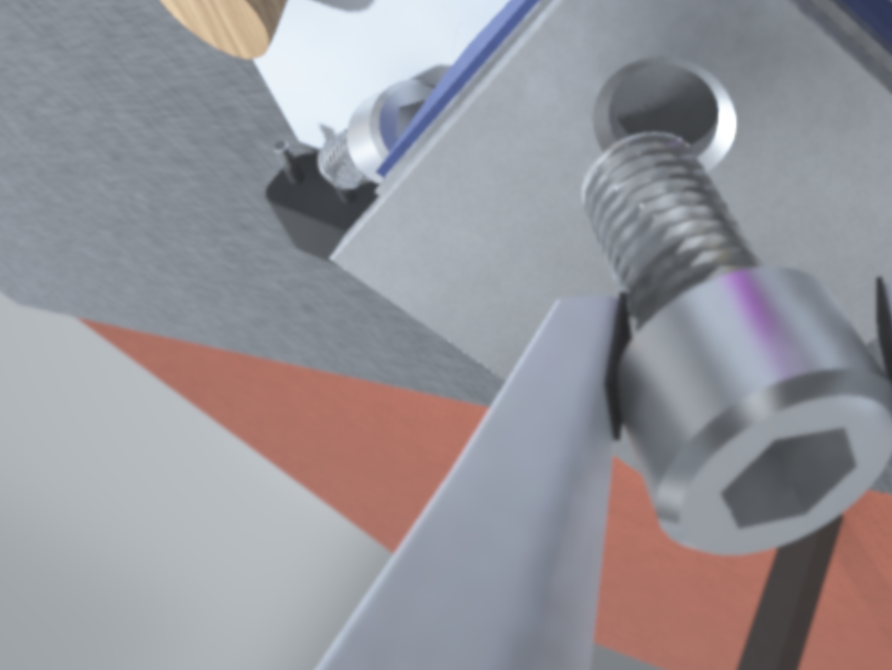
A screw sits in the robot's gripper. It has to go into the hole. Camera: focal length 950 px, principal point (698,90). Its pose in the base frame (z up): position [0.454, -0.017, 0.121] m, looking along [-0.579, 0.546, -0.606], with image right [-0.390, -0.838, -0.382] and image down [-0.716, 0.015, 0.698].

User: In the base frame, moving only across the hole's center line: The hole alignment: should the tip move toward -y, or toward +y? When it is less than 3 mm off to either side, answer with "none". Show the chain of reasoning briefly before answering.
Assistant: Move to the right ≈ 1.9 mm, along [-0.52, -0.80, -0.29]
Move further from the camera ≈ -0.5 mm, along [-0.82, 0.37, 0.45]
y: 1.9 × -0.8 + -0.5 × 0.37 = -1.7 mm
So: none

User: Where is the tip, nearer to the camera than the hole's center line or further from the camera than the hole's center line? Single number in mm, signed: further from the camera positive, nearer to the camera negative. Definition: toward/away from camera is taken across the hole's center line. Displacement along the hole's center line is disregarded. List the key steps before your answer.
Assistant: Tip at (640,180), hole at (663,122)
Gap along the axis ≈ 16.6 mm
Pushed straight in, it lands at (650,123)
Its miss has a component of 3.4 px further from the camera
Scale that way ≈ 6.31 px/mm
Offset = 3.4 / 6.31 = 0.5 mm
So: 0.5

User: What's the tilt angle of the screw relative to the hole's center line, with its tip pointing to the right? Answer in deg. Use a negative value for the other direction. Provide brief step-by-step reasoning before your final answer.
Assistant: Tip at (640,180)
30 mm back along its center line: (730,358)
If it were straight, that would be at (613,330)
The difference has a component of 121.2 px to the right
At about 9.97 px/mm, that's 121.2 / 9.97 = 12.2 mm
Its rear end leans asin(12.2 / 30) = 24° that way, so its tip points to the left
So: -24

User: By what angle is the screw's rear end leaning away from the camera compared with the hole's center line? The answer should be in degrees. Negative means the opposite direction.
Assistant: 8

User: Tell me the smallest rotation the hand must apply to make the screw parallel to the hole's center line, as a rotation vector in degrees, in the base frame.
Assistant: [-16, 14, 13]

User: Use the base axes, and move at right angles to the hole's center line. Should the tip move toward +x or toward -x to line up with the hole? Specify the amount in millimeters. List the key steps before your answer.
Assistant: Move to the right ≈ 1.9 mm, along [-0.52, -0.80, -0.29]
Move further from the camera ≈ -0.5 mm, along [-0.82, 0.37, 0.45]
x: 1.9 × -0.52 + -0.5 × -0.82 = -0.6 mm
So: -x, 0.6 mm

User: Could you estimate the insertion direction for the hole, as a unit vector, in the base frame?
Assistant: [-0.25, 0.47, -0.85]
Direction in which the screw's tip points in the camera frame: [-0.35, -0.54, 0.77]
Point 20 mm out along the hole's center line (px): (653,192)
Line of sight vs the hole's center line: 26°
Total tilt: 25°
